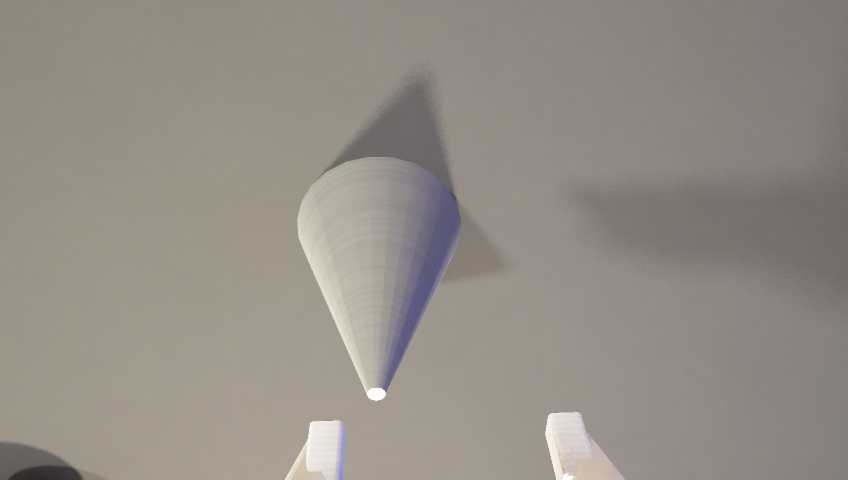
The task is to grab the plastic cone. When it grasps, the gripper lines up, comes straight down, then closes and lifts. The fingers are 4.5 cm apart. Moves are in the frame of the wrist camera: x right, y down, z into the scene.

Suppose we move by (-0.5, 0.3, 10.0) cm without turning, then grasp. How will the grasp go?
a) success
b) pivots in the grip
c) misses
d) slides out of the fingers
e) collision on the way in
e

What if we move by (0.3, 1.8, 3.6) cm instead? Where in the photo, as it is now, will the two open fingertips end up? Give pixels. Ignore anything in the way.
(370, 457) and (530, 451)

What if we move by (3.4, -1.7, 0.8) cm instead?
(494, 349) and (684, 343)

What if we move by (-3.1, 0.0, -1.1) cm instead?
(187, 446) and (407, 438)

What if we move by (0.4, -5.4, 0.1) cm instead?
(364, 186) and (563, 182)

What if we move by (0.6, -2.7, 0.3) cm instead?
(374, 309) and (572, 303)
